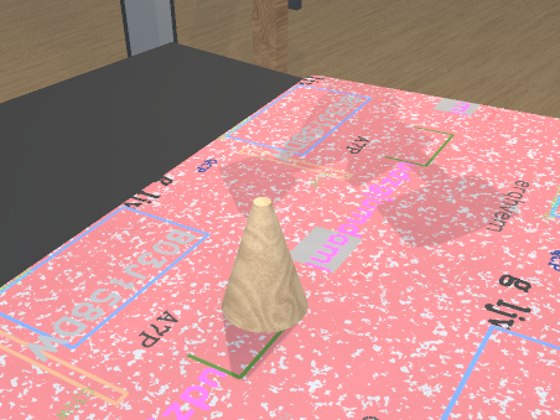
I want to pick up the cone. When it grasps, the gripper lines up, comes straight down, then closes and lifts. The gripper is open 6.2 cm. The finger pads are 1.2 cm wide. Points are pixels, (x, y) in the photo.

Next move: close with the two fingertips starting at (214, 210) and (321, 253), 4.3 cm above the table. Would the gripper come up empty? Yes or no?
No
